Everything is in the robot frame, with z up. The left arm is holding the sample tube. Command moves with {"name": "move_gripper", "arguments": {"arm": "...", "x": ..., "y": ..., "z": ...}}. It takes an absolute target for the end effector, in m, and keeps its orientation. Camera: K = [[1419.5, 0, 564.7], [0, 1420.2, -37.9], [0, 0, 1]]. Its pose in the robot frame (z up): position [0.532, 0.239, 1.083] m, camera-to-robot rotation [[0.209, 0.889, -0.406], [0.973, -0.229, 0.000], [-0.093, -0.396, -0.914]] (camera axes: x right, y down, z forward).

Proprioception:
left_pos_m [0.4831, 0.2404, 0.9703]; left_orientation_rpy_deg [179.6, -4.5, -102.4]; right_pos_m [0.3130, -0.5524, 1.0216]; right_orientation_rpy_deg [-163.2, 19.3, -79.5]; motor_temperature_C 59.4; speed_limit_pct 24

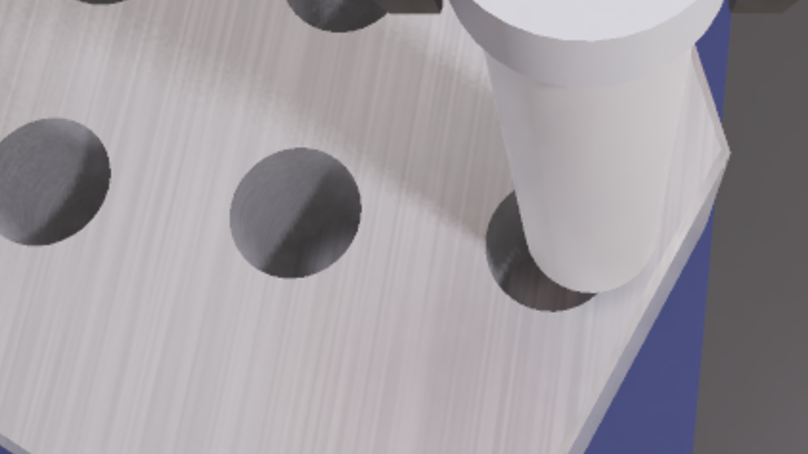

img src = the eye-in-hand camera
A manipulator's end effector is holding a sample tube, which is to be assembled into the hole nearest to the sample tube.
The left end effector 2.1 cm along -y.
{"name": "move_gripper", "arguments": {"arm": "left", "x": 0.4831, "y": 0.2194, "z": 0.9703}}

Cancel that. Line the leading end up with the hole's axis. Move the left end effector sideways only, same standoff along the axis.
{"name": "move_gripper", "arguments": {"arm": "left", "x": 0.4829, "y": 0.2340, "z": 0.9708}}
